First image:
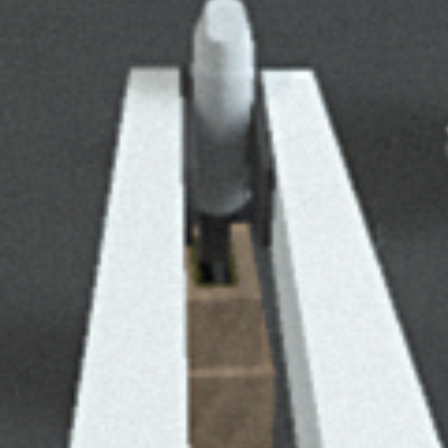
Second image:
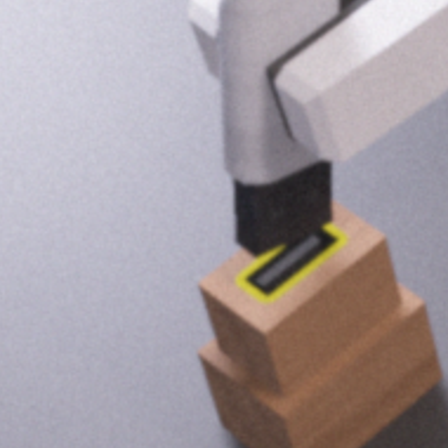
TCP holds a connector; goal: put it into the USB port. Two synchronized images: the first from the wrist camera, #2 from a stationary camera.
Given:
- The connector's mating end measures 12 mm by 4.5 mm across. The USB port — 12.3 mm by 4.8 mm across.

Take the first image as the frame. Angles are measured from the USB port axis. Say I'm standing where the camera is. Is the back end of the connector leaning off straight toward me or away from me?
Toward
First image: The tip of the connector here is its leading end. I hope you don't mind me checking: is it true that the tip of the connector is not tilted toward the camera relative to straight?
Yes
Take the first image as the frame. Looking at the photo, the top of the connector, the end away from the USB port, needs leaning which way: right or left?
left
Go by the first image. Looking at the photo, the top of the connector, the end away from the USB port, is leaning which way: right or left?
right
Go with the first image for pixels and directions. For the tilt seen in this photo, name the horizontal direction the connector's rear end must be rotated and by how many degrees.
Left, 2°
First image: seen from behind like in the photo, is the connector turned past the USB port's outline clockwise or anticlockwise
clockwise
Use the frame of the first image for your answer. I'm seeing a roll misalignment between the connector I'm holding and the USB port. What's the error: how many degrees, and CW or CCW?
3° CW
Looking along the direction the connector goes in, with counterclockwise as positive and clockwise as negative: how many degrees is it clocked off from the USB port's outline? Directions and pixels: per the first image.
-3°
